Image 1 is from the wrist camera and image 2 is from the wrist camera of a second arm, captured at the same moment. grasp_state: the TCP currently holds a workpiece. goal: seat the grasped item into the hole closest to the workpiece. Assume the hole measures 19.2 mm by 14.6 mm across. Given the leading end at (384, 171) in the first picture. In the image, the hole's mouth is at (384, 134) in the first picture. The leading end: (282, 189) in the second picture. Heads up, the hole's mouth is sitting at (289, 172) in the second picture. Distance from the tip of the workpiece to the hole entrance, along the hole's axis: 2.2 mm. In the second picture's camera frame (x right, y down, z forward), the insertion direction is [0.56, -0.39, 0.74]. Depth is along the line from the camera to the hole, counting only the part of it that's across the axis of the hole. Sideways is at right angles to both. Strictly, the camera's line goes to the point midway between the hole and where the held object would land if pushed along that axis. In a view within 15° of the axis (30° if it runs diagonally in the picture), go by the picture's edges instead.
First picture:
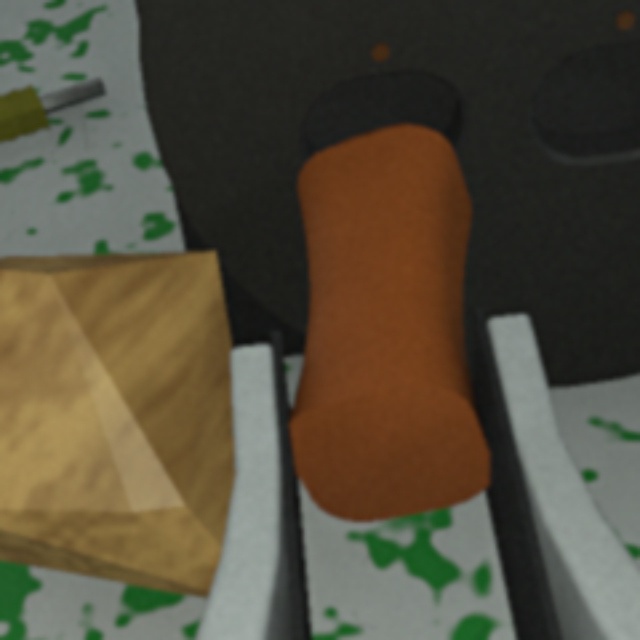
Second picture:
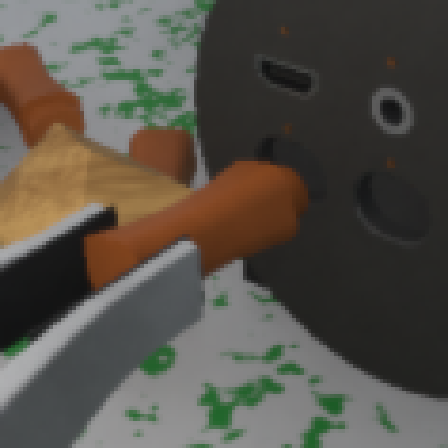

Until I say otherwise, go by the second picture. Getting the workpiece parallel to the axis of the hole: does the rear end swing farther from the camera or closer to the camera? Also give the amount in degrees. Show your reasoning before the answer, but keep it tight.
If it were straight, the workpiece would be seen about 48° from end-on
It's seen about 53° from end-on
Its rear end leans 53 - 48 = 5° farther from the camera, so its leading end points closer to the camera
Answer: 5° closer

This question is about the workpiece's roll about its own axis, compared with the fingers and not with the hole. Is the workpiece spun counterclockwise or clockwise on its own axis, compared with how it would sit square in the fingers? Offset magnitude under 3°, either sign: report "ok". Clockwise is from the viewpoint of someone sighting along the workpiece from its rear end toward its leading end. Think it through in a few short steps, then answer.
Across its leading end, its midline runs from (277, 165) to (288, 214)
Square in the fingers, that would run from (281, 166) to (283, 212)
So it's rolled about 15° counterclockwise
Answer: Counterclockwise

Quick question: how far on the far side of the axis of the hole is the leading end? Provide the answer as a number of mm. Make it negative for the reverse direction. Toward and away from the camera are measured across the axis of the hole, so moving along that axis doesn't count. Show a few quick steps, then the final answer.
The second picture: leading end at (282, 189), hole at (289, 172)
The first picture: leading end at (384, 171), hole at (384, 134)
Let g be the gap along the axis, d the offset away from the second picture's camera, and s the offset downward in the second picture
s ≈ 2.5 mm
In the second picture it looks 3.4 mm out along the axis: 0.74 g + 0.67 d = 3.4
In the first picture it looks -0.8 mm across the axis (right is positive): -0.83 d + 0.56 s = -0.8
Solving: g = 2.2 mm, d = 2.7 mm
Answer: +2.7

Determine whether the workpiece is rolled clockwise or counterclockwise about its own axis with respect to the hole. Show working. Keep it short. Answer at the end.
Across its leading end, its midline runs from (277, 165) to (288, 214)
Matched to the hole, that would run from (281, 166) to (283, 212)
So it's rolled about 15° counterclockwise
Answer: Counterclockwise

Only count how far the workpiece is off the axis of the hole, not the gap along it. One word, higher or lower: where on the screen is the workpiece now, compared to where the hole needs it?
lower

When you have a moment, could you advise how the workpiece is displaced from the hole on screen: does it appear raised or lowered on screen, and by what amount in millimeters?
Lowered, 2.5 mm

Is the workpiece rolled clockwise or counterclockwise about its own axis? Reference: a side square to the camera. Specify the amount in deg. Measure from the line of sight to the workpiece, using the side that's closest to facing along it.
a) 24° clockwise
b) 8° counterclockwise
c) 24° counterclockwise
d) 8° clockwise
a

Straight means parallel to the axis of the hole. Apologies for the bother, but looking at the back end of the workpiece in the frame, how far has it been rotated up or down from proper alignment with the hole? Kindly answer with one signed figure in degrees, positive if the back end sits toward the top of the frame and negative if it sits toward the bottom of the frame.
+3°

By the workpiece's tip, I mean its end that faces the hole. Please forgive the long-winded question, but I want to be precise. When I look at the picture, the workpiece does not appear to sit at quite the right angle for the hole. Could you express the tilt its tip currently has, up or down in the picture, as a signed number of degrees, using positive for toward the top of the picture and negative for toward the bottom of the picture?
-3°

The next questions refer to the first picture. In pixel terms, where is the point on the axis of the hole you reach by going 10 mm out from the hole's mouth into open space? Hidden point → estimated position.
(393, 183)

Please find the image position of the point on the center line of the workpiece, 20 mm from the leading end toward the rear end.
(386, 279)

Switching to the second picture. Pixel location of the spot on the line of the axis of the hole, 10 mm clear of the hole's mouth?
(260, 190)

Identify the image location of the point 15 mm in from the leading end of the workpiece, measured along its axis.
(233, 216)

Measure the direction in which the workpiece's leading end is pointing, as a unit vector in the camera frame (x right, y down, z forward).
[0.64, -0.36, 0.68]

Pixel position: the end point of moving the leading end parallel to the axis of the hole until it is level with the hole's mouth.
(289, 185)

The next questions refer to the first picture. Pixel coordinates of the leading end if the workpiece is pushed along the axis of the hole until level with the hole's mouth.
(383, 160)
